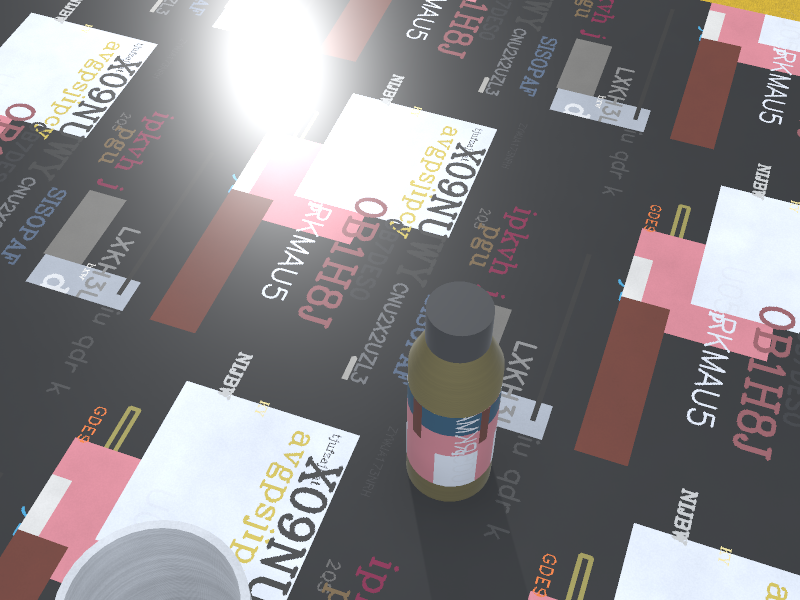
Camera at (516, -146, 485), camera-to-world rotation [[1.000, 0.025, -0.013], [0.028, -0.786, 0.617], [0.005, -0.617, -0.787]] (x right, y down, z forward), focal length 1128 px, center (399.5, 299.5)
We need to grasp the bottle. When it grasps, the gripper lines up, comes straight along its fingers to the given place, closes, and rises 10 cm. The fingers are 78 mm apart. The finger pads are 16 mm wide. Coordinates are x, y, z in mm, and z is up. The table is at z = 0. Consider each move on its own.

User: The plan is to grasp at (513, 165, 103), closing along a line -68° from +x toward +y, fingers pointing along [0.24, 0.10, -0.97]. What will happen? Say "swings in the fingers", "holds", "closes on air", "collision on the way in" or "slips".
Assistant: collision on the way in

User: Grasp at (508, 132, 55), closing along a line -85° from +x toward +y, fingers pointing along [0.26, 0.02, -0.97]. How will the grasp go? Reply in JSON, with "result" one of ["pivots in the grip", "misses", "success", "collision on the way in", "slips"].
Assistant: {"result": "slips"}

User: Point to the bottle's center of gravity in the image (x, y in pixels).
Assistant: (453, 402)

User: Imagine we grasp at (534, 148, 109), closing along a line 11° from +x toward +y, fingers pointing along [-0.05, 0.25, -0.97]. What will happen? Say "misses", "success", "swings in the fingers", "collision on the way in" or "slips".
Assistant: success

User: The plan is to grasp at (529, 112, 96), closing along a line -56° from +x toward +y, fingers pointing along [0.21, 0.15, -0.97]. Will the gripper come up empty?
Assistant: Yes.
